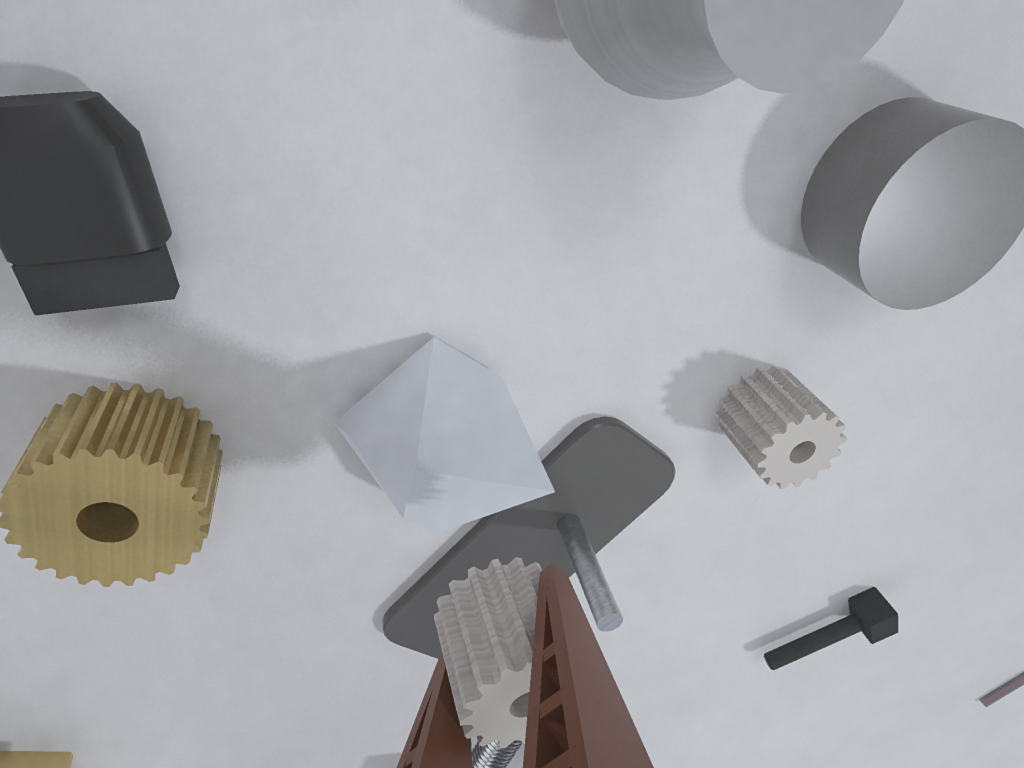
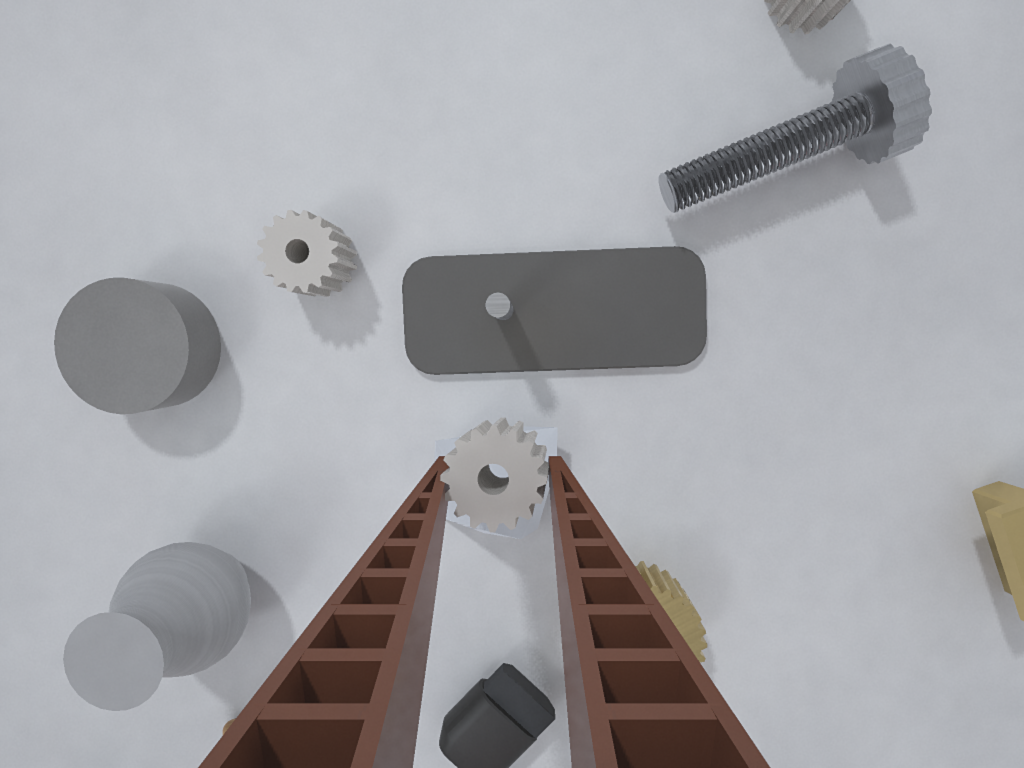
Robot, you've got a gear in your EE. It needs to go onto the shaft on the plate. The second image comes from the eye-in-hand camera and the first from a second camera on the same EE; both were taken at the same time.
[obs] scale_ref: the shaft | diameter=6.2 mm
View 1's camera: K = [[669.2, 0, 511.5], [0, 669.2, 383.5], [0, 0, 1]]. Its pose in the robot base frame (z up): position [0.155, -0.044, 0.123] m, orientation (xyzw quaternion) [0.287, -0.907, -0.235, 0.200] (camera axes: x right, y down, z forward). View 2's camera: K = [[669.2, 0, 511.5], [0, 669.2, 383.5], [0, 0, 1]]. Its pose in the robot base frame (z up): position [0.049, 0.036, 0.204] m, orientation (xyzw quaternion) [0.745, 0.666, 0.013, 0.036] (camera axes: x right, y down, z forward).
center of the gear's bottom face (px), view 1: (494, 602)
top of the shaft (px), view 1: (610, 622)
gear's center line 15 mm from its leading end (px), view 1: (518, 673)
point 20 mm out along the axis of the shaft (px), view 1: (644, 705)
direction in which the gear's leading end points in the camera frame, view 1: [-0.29, -0.52, 0.80]
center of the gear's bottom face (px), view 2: (502, 463)
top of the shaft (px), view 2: (497, 305)
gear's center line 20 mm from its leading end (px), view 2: (493, 478)
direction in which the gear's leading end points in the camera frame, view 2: [0.08, -0.04, 1.00]
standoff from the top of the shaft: 9.2 mm
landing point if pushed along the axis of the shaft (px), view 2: (504, 457)
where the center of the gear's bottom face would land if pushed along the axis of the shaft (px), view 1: (484, 564)
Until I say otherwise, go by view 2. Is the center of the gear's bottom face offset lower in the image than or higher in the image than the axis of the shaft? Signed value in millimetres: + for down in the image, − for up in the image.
38.6
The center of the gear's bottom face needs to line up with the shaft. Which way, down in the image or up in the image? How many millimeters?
up, 38.6 mm
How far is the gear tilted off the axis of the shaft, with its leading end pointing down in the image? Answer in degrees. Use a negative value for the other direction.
2
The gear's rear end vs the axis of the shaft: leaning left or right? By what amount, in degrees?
left, 3 degrees
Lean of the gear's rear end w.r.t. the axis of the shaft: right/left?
left
